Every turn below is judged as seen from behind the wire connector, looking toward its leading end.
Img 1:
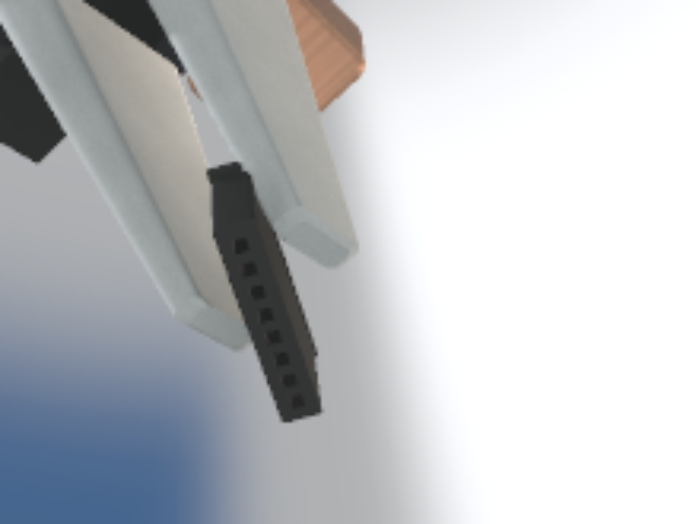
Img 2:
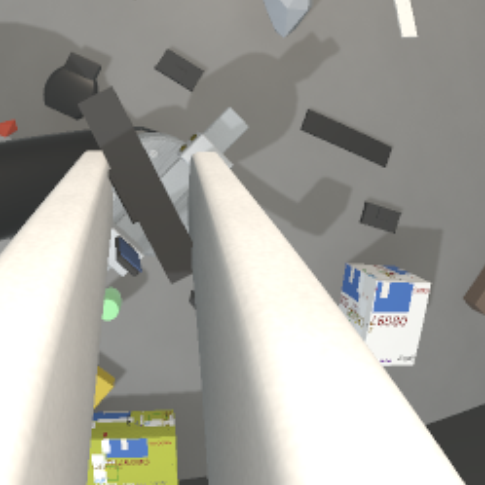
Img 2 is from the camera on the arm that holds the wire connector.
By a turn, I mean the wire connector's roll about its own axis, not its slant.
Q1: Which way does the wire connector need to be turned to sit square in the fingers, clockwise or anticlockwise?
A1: Clockwise

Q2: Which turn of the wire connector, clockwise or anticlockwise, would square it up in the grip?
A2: Clockwise

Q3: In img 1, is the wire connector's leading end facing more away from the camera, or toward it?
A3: Toward
